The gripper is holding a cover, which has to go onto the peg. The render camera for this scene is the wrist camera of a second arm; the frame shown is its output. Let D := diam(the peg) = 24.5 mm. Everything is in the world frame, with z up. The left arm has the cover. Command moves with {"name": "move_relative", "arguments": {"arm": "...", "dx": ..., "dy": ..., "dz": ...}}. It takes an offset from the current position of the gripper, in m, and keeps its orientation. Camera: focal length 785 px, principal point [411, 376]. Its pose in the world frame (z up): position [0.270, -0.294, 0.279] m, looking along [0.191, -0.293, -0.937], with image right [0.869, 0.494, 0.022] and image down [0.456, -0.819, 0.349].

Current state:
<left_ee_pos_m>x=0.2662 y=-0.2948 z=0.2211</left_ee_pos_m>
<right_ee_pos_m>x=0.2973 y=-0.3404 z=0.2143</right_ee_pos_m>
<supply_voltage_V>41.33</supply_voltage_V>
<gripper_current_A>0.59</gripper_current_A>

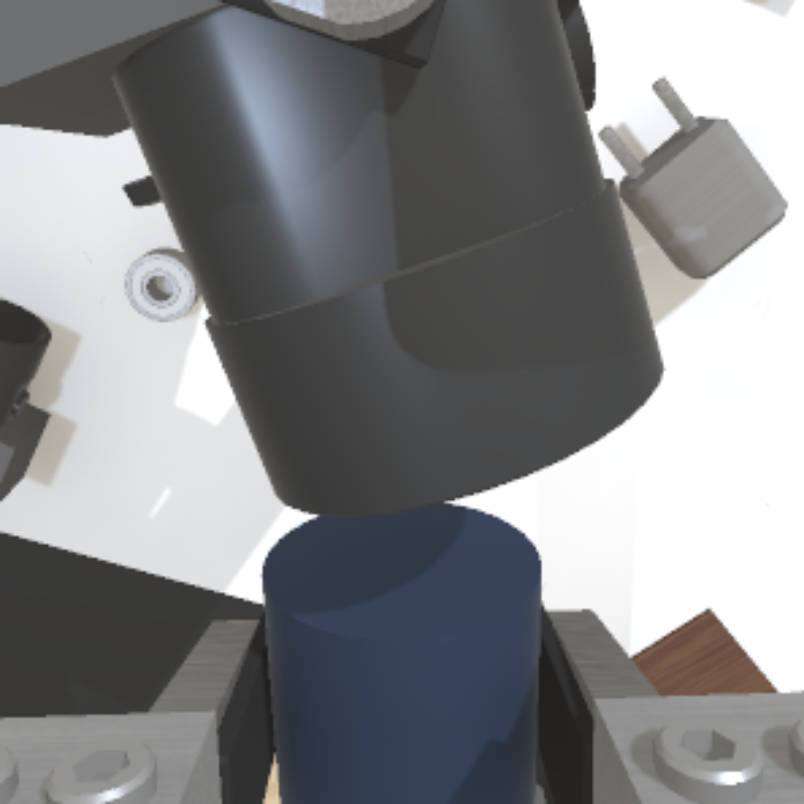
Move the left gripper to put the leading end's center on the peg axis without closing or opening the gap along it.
{"name": "move_relative", "arguments": {"arm": "left", "dx": -0.0040, "dy": -0.0029, "dz": -0.0053}}
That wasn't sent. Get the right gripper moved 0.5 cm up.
{"name": "move_relative", "arguments": {"arm": "right", "dx": 0.0000, "dy": 0.0000, "dz": 0.0050}}
